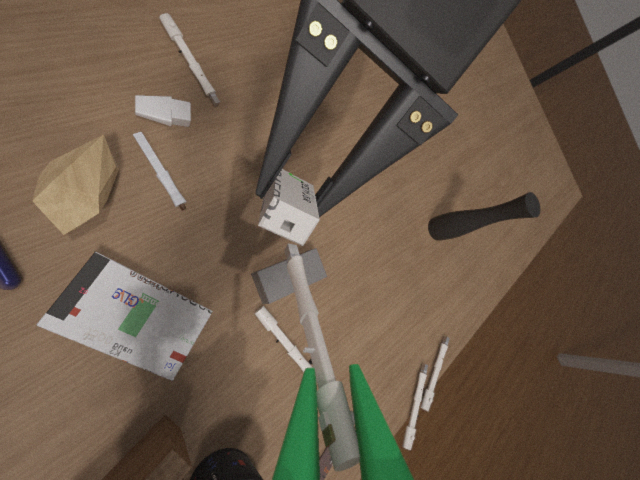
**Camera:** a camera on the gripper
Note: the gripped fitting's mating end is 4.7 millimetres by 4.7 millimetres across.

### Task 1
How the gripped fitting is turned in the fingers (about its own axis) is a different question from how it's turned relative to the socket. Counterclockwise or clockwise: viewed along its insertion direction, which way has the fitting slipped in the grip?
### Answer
It has slipped clockwise in the grip.
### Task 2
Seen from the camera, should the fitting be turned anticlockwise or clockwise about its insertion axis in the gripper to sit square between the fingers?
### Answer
Anticlockwise
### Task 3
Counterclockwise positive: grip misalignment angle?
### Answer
-30°
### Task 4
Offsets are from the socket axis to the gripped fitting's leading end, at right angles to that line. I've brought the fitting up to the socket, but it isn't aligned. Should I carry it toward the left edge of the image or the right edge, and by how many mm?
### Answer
The left edge, 1.4 mm
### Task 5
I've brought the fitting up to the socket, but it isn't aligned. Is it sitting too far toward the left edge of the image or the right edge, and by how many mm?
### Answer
The right edge, 1.4 mm
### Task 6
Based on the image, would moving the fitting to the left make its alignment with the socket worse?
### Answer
No
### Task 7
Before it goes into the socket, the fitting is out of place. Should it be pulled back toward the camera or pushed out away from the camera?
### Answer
Pulled back
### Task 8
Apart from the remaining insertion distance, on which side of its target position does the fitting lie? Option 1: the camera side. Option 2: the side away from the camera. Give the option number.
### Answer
2
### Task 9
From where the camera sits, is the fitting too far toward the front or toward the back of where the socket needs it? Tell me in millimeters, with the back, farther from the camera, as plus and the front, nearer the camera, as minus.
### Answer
+10.9 mm
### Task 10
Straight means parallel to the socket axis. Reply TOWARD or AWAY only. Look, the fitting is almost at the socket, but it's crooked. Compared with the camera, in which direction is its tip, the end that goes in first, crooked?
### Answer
TOWARD
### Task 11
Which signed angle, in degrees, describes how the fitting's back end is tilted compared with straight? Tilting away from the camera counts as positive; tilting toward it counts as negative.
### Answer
+11°
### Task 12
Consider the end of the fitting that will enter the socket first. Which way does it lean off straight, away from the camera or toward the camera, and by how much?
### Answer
Toward the camera, 11°
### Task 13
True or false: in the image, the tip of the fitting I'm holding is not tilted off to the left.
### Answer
False
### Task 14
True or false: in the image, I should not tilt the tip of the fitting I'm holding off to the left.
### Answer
True
